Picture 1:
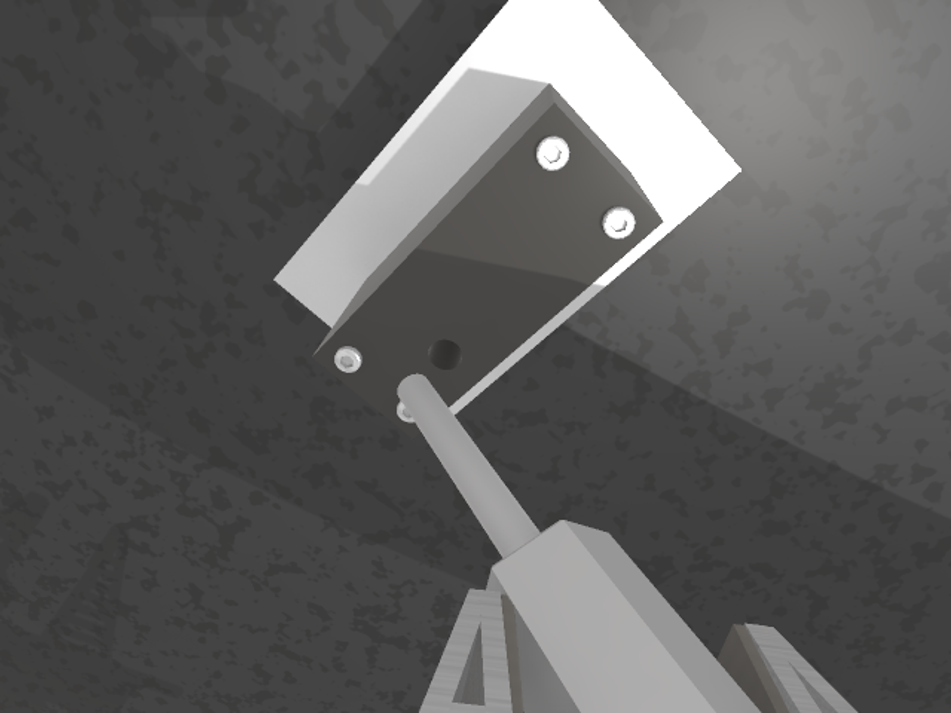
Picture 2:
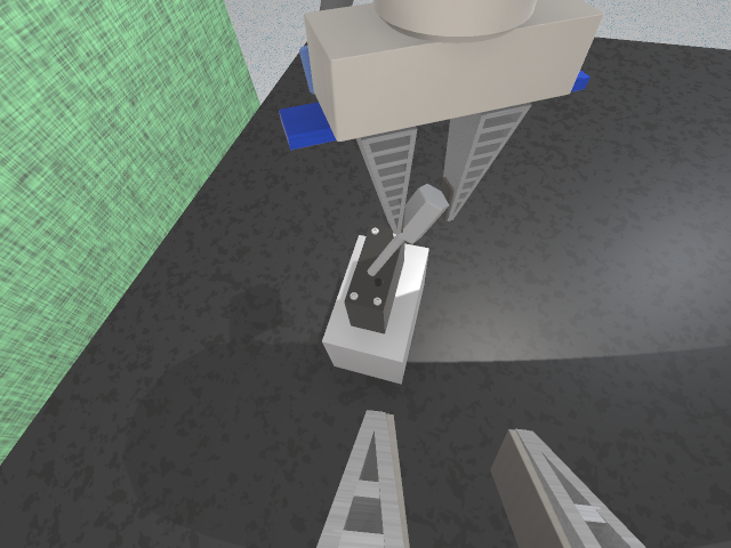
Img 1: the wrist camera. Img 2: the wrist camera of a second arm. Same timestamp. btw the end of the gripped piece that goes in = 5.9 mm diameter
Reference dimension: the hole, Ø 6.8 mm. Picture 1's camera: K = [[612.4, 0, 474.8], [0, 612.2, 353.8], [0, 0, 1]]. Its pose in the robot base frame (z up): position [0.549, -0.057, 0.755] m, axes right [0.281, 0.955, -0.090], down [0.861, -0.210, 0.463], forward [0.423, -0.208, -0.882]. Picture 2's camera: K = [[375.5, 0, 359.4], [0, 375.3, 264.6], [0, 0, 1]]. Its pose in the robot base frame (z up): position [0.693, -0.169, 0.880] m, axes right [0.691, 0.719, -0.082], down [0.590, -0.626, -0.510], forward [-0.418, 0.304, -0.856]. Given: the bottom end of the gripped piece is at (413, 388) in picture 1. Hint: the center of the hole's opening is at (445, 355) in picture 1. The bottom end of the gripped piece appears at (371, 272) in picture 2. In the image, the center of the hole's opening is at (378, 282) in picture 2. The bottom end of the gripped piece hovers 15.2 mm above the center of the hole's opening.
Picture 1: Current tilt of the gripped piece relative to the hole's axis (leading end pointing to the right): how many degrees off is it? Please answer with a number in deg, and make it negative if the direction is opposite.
-33
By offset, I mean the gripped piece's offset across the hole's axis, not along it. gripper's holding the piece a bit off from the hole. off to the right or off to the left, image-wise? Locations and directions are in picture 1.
to the left
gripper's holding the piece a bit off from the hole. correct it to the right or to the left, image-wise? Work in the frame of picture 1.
to the right
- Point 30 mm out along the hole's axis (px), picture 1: (419, 444)
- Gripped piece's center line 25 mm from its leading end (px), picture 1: (477, 481)
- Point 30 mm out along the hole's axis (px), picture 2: (376, 259)
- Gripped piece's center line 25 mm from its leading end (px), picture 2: (390, 249)
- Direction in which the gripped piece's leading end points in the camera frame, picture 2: [-0.45, 0.58, 0.68]
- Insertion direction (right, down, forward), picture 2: [0.08, 0.51, 0.86]
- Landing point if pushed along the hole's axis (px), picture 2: (372, 283)
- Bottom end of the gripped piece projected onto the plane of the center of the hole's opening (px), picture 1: (426, 348)
